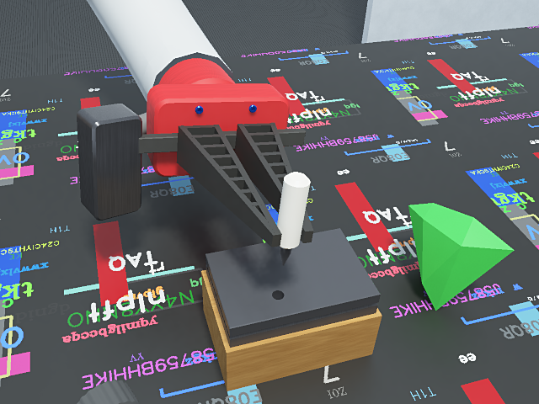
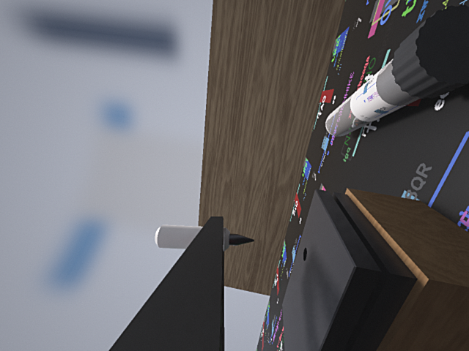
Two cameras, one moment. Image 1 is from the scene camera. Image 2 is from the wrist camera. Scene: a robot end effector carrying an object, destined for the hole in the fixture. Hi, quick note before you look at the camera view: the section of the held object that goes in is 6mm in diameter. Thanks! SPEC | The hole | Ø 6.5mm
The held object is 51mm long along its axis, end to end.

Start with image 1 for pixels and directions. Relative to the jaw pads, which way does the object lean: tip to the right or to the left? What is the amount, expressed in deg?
1° right

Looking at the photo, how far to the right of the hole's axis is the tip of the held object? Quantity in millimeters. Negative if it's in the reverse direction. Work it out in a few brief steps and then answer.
Tip at (283, 265), hole at (278, 295)
Gap along the axis ≈ 25.9 mm
Pushed straight in, it lands at (280, 299)
Its miss has a component of 2.9 px to the right
Scale that way ≈ 1.9 px/mm
Offset = 2.9 / 1.9 = 1.5 mm
Answer: 1.5

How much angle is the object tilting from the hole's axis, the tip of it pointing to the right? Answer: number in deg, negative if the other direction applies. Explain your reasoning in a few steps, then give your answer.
Tip at (283, 265)
50 mm back along its center line: (297, 178)
If it were straight, that would be at (289, 185)
The difference has a component of 7.8 px to the right
At about 2.26 px/mm, that's 7.8 / 2.26 = 3.5 mm
Its rear end leans asin(3.5 / 50) = 4° that way, so its tip points to the left
Answer: -4

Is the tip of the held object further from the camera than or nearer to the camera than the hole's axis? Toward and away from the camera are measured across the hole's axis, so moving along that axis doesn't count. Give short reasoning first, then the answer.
Image 1: tip at (283, 265), hole at (278, 295)
Image 2: tip at (254, 240), hole at (305, 254)
Let g be the gap along the axis, d the offset away from image 1's camera, and s the offset to the right in image 1
s ≈ 1.5 mm
In image 1 it looks 14.8 mm out along the axis: 0.66 g + 0.75 d = 14.8
In image 2 it looks 25.8 mm out along the axis: 0.97 g - 0.13 d + 0.22 s = 25.8
Solving: g = 25.9 mm, d = -3.0 mm
Answer: Nearer

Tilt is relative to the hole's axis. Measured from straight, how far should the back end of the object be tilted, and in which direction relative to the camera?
7°, toward the camera

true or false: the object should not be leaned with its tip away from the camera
false
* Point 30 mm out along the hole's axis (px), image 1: (280, 254)
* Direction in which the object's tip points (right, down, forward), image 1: [-0.11, 0.83, 0.54]
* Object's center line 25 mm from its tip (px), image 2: (206, 238)
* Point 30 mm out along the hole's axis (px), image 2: (245, 242)
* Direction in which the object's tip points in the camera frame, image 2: [1.00, 0.04, -0.03]
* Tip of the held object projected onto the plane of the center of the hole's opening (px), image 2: (303, 250)
